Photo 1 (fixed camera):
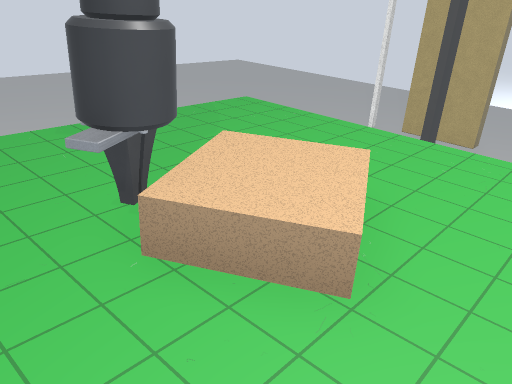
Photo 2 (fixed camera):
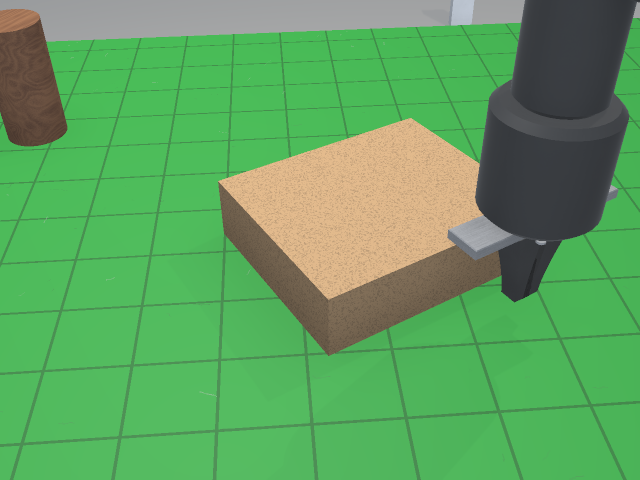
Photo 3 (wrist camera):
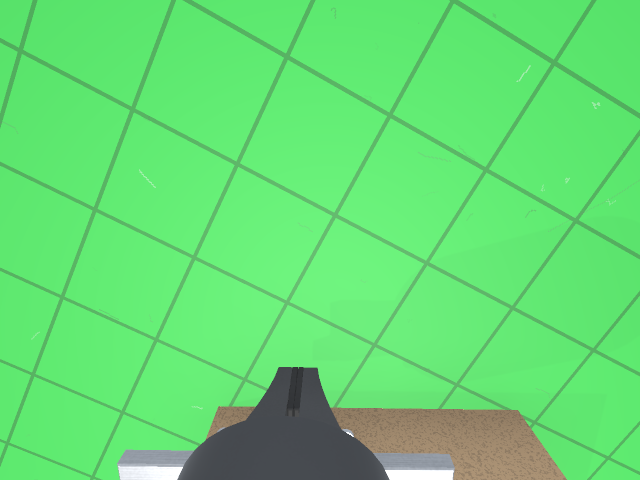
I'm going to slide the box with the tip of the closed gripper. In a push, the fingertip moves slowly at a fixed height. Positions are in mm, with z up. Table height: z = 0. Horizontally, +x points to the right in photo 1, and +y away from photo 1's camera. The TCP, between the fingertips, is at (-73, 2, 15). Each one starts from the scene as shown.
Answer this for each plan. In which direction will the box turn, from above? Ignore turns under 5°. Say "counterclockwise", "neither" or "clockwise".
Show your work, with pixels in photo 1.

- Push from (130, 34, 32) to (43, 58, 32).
Center of mass: (272, 195)
Path: (410, 174) to (293, 158)
Looking along the push, its line passes 52 mm right of the center of mass.
Pushing on the right turns it counterclockwise.
Answer: counterclockwise

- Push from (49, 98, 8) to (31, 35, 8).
Center of mass: (272, 195)
Path: (294, 168) to (278, 195)
The line of the push goes through the center of mass.
That leaves almost no lever to turn it.
Answer: neither
